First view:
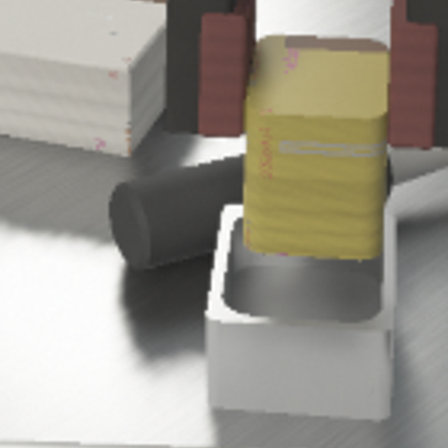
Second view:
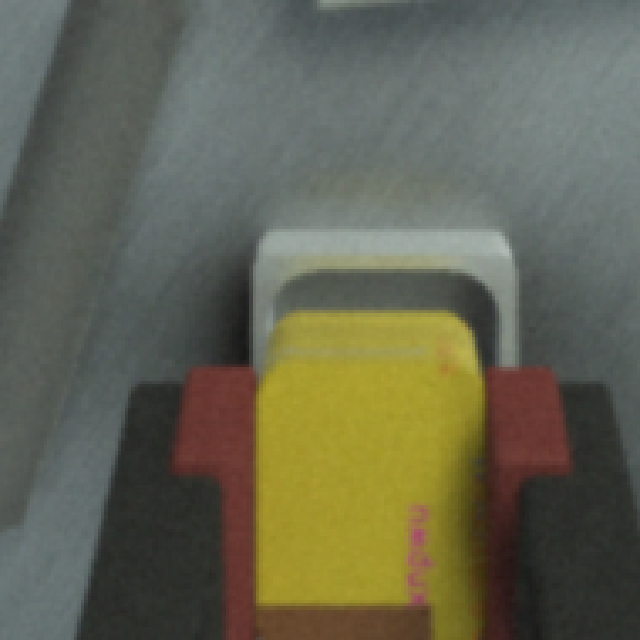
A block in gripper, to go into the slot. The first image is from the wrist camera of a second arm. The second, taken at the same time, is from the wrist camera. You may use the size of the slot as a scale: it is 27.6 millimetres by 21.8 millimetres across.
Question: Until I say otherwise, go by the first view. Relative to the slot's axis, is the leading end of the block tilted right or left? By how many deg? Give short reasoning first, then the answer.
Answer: Leading end at (315, 211)
20 mm back along its center line: (319, 80)
If it were straight, that would be at (319, 81)
The difference has a component of 0.1 px right
At about 7.44 px/mm, that's 0.1 / 7.44 = 0.0 mm
Its back end leans asin(0.0 / 20) = 0° that way
Answer: 0°
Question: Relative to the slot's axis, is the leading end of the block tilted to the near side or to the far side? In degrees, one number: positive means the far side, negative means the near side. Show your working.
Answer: If it were straight, the block would be seen about 60° from end-on
It's seen about 60° from end-on
Its back end leans 60 - 60 = 0°
Answer: 0
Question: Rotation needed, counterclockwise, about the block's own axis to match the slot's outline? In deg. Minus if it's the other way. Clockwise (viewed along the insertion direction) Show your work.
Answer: Across its leading end, its midline runs from (248, 207) to (383, 215)
Matched to the slot, that would run from (248, 207) to (383, 215)
So it's rolled about 0°
Answer: 0
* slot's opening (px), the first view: (304, 264)
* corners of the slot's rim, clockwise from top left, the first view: (234, 209), (384, 218), (382, 325), (218, 314)
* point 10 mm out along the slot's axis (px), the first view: (306, 201)
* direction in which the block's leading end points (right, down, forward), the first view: [0.01, 0.95, 0.32]
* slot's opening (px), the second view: (384, 416)
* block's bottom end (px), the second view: (370, 445)
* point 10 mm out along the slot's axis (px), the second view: (385, 442)
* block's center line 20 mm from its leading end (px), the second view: (370, 508)
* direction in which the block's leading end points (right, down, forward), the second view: [0.00, -0.02, 1.00]
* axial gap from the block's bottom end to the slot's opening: 8.1 mm
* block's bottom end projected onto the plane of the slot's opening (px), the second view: (370, 424)
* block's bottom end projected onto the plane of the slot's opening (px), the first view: (314, 262)
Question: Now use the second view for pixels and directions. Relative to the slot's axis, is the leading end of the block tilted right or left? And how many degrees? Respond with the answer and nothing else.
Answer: 0°
